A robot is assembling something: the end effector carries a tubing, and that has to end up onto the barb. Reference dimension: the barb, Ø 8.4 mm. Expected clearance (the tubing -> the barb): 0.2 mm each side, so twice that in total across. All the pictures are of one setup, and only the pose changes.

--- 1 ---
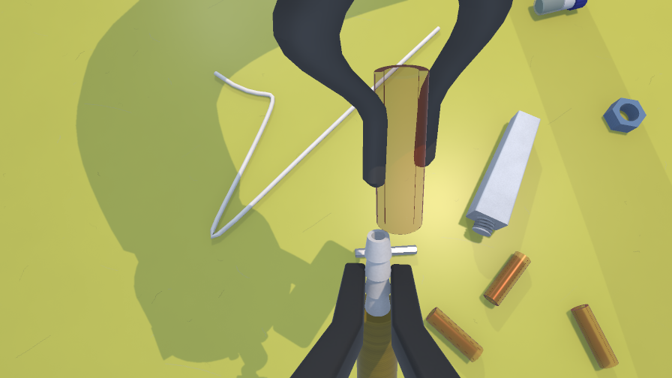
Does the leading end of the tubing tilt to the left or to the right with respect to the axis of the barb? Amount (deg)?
Right, 1°

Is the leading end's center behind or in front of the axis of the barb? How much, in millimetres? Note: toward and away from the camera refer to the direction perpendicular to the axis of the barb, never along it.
Behind, 4.3 mm

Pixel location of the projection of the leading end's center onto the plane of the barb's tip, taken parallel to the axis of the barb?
(398, 228)

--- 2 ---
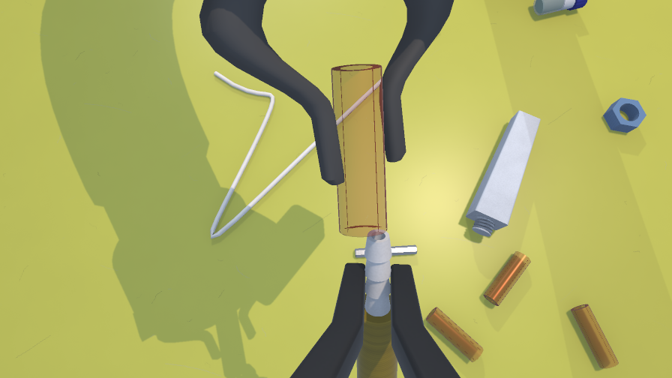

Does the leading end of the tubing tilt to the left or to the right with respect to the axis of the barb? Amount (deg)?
Right, 2°

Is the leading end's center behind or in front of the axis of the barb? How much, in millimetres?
In front, 3.7 mm

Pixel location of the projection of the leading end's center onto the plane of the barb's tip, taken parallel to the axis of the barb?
(363, 243)

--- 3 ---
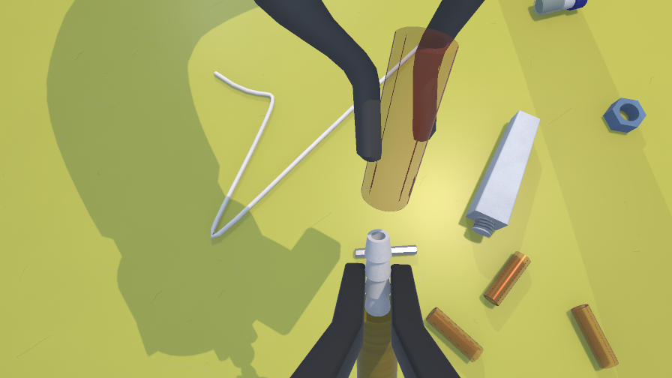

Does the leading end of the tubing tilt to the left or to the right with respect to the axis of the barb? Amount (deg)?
Left, 10°

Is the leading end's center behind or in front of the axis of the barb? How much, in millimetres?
Behind, 0.8 mm

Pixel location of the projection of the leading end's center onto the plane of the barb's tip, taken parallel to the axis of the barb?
(384, 234)

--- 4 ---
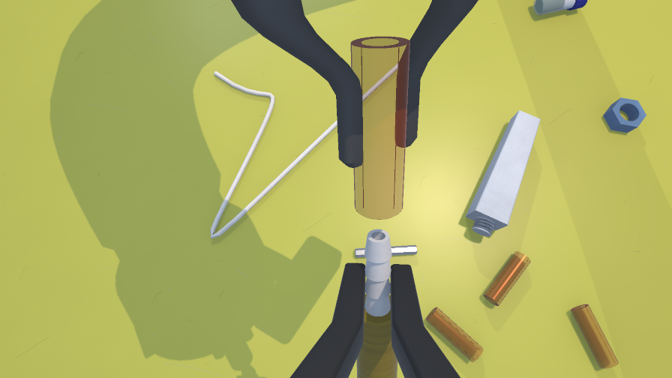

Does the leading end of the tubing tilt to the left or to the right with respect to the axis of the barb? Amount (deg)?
0°

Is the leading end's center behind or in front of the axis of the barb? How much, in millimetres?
0.0 mm

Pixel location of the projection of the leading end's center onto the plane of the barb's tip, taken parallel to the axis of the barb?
(378, 235)

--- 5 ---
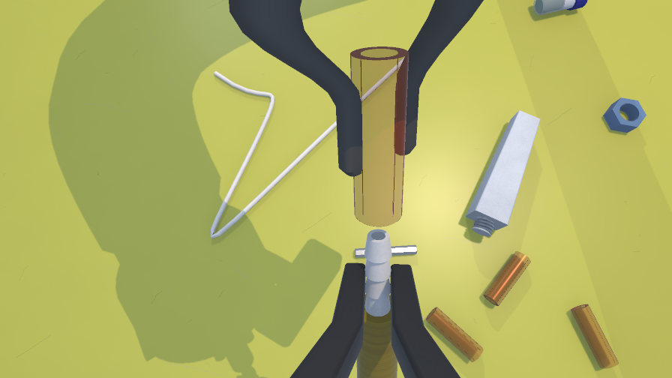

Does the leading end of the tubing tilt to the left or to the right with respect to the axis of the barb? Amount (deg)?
0°

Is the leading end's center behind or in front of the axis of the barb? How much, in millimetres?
Behind, 0.1 mm

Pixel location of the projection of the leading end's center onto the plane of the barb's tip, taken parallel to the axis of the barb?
(377, 235)

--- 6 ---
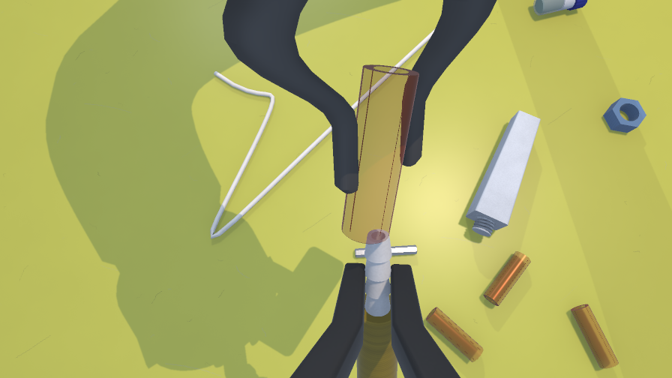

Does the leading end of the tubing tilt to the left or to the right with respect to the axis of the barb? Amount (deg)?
Left, 8°

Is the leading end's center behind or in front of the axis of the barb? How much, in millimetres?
In front, 3.8 mm

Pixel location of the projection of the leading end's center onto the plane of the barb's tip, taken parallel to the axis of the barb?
(365, 243)
